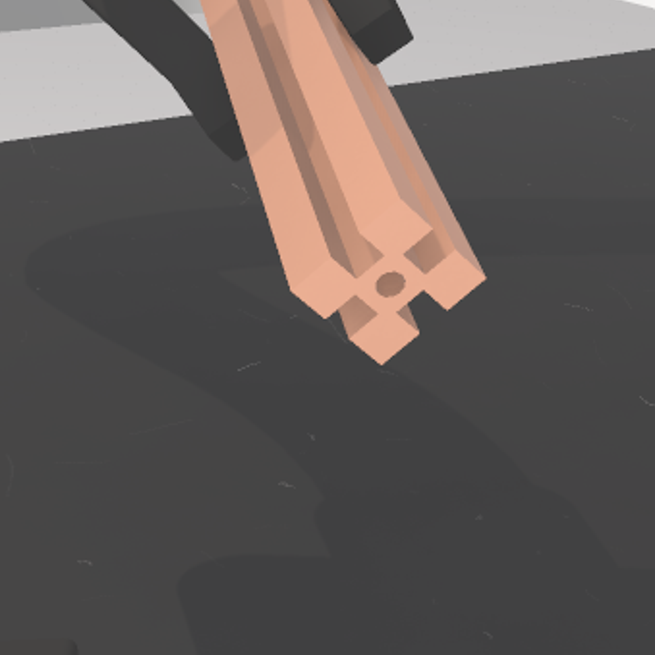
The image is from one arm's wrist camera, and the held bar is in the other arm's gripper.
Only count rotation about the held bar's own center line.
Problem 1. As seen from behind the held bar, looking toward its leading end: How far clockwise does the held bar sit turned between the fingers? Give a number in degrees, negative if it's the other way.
8
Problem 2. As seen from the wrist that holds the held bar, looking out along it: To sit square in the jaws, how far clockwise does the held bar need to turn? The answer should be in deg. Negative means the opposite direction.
-8
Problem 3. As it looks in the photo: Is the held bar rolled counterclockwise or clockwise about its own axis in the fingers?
counterclockwise
